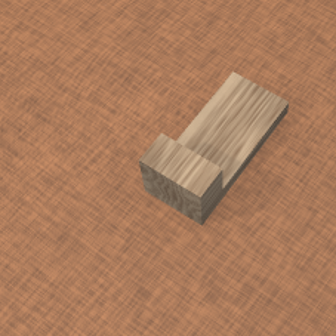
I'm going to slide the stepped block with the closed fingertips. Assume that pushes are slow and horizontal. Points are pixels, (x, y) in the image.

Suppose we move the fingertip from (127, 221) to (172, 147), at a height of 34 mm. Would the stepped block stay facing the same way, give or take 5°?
No.
